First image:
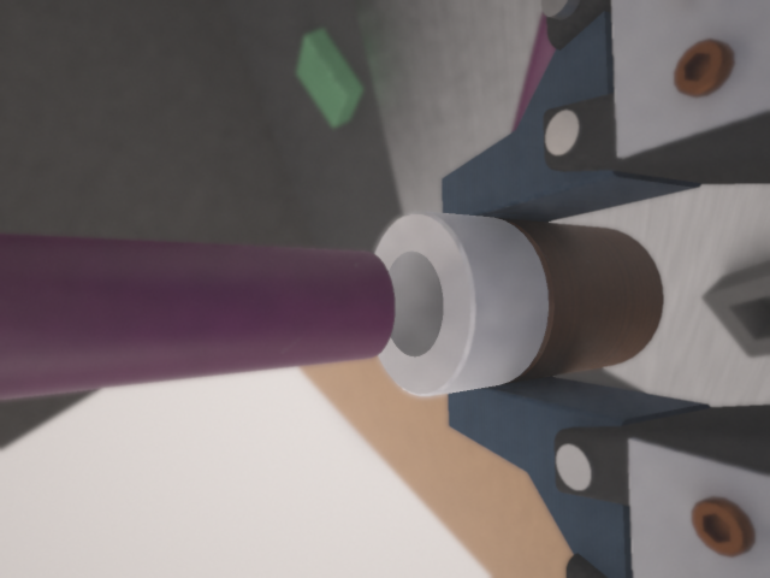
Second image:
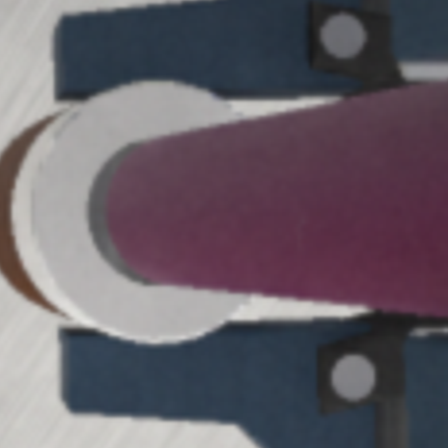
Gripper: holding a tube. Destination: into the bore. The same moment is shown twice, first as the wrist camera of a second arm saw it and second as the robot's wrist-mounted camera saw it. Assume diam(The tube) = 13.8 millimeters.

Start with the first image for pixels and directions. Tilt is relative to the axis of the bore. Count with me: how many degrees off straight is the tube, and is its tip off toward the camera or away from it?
4.0 degrees, away from the camera.

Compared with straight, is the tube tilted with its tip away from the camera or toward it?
It's tilted with its tip away from the camera.
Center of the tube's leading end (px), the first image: (363,305)
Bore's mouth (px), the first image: (410,303)
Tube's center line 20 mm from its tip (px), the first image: (200,310)
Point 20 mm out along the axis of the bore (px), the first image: (265,309)
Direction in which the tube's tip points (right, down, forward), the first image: [0.81, -0.01, 0.58]
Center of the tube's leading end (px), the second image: (179,210)
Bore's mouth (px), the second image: (161,211)
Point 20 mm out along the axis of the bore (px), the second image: (215,210)
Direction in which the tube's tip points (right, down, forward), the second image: [-0.33, 0.05, 0.94]
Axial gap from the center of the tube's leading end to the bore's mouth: 7.3 mm
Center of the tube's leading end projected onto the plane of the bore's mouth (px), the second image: (161,210)
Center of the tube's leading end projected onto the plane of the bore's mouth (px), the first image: (410,303)

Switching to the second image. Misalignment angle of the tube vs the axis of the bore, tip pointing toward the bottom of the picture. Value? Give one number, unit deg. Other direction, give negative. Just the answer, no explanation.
0.4
